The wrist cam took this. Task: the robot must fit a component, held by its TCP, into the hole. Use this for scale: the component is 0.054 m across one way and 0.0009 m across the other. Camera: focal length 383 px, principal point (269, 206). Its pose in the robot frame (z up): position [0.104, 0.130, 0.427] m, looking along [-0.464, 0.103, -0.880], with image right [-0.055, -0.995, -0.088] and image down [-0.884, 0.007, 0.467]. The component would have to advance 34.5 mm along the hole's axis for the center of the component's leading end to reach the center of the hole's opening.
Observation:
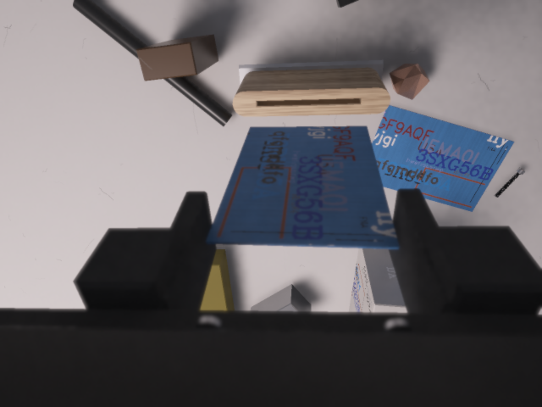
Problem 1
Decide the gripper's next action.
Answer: It's lined up and straight, so guide it straight in.
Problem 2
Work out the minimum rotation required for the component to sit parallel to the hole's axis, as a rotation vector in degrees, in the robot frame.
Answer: [1, 0, 0]
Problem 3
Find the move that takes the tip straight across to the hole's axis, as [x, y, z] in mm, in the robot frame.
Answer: [0.0, -0.4, 0.0]
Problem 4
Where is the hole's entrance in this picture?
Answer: (308, 102)
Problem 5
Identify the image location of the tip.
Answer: (307, 127)
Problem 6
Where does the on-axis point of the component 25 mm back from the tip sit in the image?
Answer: (305, 150)
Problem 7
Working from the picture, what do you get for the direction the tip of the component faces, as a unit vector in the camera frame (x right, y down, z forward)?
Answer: [0.11, -0.56, 0.82]
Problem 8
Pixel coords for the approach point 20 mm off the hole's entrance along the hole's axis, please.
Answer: (308, 116)
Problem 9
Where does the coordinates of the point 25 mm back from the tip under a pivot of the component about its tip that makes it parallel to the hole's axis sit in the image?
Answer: (307, 150)
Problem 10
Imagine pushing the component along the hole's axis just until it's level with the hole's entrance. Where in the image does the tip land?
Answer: (307, 102)
